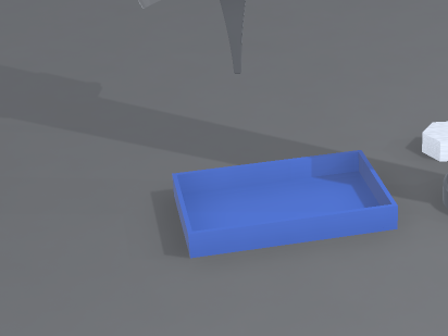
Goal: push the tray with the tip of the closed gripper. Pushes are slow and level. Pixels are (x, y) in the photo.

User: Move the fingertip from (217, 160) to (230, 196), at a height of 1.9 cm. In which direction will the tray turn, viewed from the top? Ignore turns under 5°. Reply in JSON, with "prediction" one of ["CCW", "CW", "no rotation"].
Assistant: {"prediction": "CCW"}
